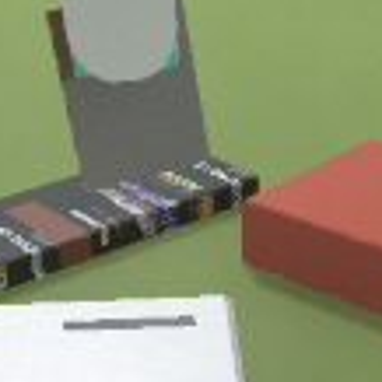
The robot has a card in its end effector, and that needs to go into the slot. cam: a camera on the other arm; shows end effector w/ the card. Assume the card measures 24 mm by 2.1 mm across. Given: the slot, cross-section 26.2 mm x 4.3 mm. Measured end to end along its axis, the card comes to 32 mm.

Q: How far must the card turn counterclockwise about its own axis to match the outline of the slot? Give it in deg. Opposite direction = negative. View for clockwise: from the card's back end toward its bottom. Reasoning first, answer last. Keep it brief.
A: Across its bottom, its midline runs from (84, 190) to (209, 160)
Matched to the slot, that would run from (83, 187) to (212, 163)
So it's rolled about 14° counterclockwise
Answer: -14
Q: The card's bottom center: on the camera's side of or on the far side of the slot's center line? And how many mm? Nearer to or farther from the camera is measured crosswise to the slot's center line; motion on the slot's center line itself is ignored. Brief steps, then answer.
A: Bottom at (147, 175), slot at (129, 323)
Gap along the axis ≈ 31.4 mm
Pushed straight in, it lands at (154, 324)
Its miss has a component of 1.9 px towards the camera
Scale that way ≈ 2.49 px/mm
Offset = 1.9 / 2.49 = 0.8 mm
Answer: Camera's side, 0.8 mm
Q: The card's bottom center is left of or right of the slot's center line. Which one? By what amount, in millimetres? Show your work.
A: Bottom at (147, 175), slot at (129, 323)
Gap along the axis ≈ 31.4 mm
Pushed straight in, it lands at (154, 324)
Its miss has a component of 25.6 px right
Scale that way ≈ 5.08 px/mm
Offset = 25.6 / 5.08 = 5.0 mm
Answer: Right, 5.0 mm
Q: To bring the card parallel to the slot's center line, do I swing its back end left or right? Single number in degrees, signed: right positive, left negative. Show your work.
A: Bottom at (147, 175)
10 mm back along its center line: (137, 121)
If it were straight, that would be at (145, 123)
The difference has a component of 8.1 px left
At about 5.56 px/mm, that's 8.1 / 5.56 = 1.5 mm
Its back end leans asin(1.5 / 10) = 9° that way, so its bottom points right
Answer: 9
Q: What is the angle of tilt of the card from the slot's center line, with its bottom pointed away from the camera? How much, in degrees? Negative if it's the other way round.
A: -10
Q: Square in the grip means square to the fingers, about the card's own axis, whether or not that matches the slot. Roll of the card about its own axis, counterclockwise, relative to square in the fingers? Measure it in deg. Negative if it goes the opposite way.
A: 15
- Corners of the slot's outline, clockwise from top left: (63, 321), (194, 315), (195, 326), (62, 331)
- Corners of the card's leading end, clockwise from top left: (83, 189), (208, 159), (211, 161), (85, 191)
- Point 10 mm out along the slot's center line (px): (126, 278)
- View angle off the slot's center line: 61°
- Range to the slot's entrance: 24.1 cm
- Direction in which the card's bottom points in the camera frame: [0.18, 0.91, 0.37]
